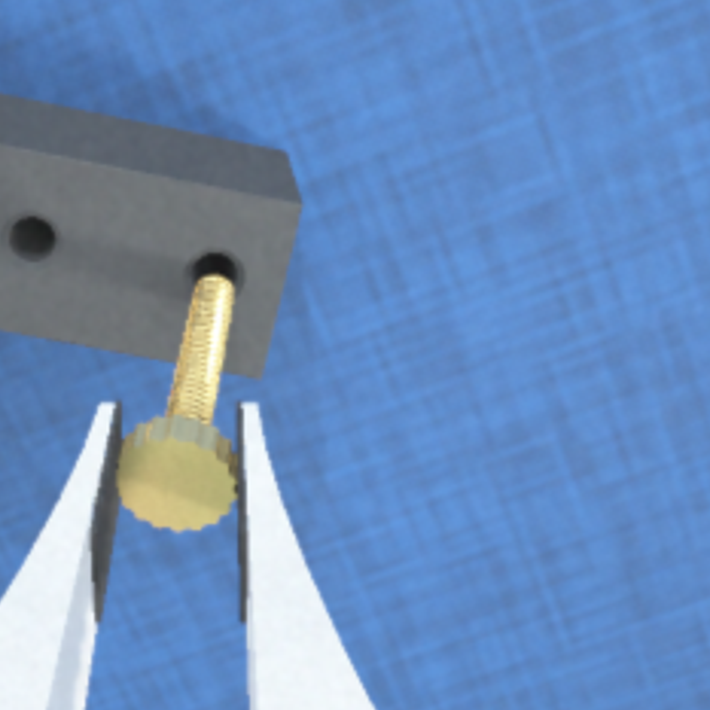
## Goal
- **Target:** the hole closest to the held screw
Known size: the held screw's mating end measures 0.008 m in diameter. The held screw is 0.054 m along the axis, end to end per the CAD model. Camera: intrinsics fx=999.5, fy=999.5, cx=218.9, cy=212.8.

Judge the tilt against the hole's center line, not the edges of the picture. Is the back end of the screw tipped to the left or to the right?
left
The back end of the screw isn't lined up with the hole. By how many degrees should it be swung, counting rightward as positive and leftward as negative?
+6°
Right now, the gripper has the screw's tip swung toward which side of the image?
Right
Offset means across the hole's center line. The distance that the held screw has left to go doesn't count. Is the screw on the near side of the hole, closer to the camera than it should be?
No
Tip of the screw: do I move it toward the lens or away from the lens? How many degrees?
Away from the lens, 13°
